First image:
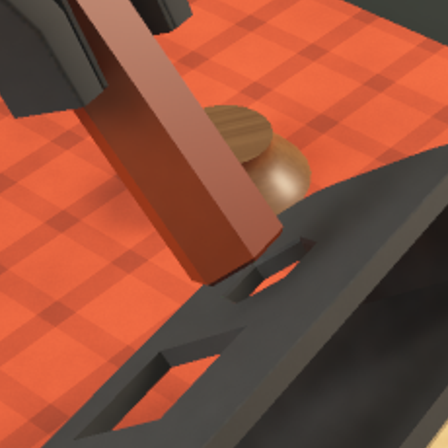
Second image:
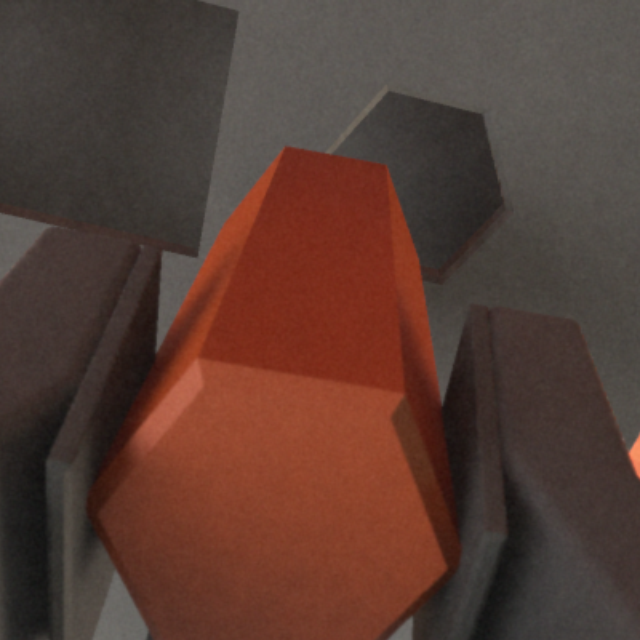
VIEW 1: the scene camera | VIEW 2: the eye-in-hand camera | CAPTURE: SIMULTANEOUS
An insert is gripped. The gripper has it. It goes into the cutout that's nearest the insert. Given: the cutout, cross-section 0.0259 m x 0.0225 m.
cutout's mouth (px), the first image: (268, 269)
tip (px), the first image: (240, 258)
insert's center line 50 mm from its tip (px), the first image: (115, 77)
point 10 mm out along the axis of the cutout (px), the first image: (244, 235)
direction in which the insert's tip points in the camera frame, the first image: [0.55, 0.82, 0.18]
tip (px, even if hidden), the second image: (322, 239)
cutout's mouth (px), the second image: (415, 188)
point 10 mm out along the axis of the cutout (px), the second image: (418, 204)
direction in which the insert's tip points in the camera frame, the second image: [0.00, -0.44, 0.90]
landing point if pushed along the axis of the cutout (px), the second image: (324, 223)
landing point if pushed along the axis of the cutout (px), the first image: (262, 290)

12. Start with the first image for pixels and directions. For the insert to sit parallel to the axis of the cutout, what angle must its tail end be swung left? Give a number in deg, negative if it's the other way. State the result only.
0.0

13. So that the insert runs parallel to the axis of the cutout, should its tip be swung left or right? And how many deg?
0.0 degrees

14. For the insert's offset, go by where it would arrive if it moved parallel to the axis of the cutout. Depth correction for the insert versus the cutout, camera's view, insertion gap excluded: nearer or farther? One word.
farther

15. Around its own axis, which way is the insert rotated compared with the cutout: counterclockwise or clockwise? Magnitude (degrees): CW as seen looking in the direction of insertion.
counterclockwise, 3.0 degrees

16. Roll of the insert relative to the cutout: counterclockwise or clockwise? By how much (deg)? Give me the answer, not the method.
counterclockwise, 3.0 degrees
